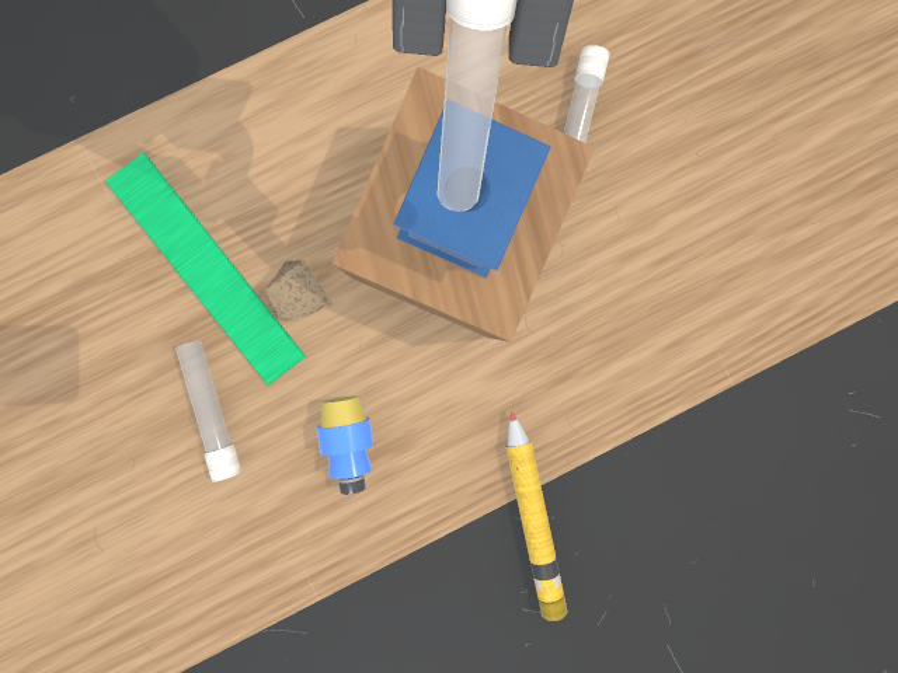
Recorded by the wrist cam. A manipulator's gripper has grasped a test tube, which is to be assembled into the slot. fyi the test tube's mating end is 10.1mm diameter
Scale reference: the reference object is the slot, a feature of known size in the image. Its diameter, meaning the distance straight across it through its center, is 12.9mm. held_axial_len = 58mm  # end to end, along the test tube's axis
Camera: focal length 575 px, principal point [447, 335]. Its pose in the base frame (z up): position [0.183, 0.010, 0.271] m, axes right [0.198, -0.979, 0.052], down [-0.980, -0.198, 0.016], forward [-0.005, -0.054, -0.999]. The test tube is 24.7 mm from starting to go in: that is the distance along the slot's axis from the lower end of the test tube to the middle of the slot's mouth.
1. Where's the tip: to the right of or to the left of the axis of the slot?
Left

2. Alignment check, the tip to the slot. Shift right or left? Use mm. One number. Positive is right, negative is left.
4

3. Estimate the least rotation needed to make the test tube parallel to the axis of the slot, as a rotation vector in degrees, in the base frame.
[5, -32, 0]

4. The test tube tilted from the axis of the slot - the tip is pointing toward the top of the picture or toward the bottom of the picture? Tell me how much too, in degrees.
Down, 32°

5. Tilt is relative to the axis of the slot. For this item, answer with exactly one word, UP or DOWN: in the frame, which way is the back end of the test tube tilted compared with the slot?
UP

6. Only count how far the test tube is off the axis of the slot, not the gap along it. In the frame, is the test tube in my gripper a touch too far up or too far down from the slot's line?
down

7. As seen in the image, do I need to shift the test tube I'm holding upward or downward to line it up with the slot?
upward

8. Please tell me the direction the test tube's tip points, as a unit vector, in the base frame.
[-0.52, -0.08, -0.85]

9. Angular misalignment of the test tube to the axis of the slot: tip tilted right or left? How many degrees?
Left, 2°

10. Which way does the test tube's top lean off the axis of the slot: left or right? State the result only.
Right
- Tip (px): [457, 197]
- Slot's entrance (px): [466, 188]
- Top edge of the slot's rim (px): [466, 165]
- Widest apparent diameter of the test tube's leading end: 37 px
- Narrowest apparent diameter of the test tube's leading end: 27 px
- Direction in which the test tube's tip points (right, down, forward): [-0.07, 0.52, 0.85]
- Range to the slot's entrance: 17.0 cm
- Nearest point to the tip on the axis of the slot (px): [475, 163]
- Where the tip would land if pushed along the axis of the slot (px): [451, 216]
